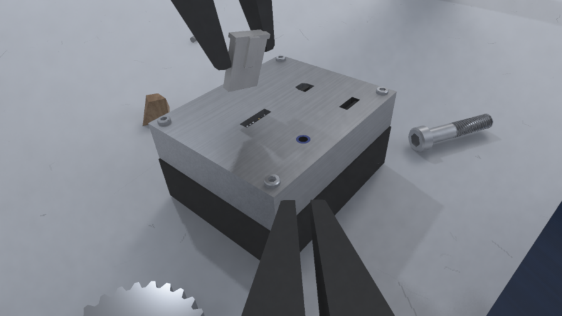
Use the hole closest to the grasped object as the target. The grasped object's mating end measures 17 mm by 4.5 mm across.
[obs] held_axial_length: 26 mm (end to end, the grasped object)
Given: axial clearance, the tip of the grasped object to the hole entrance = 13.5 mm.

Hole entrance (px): (255,117)
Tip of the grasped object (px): (240,86)
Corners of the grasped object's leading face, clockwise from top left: (222,87), (251,81), (257,86), (228,92)
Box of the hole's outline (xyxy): [239, 108, 271, 127]
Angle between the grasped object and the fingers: 33 deg
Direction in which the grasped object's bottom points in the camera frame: [-0.23, 0.75, 0.62]
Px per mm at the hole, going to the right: 2.1
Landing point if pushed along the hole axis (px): (243,111)
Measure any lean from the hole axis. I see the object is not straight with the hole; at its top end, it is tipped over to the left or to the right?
It is tipped to the right.
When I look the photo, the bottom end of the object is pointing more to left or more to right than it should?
left
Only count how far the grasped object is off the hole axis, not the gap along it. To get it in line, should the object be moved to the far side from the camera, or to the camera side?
To the camera side, 7 mm.
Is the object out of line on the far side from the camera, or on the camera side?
On the far side from the camera, 7 mm.
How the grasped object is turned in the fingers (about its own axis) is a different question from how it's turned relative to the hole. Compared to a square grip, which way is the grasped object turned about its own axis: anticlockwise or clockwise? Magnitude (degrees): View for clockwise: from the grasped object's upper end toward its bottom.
1 deg clockwise
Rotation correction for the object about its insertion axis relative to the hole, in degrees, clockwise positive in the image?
-8
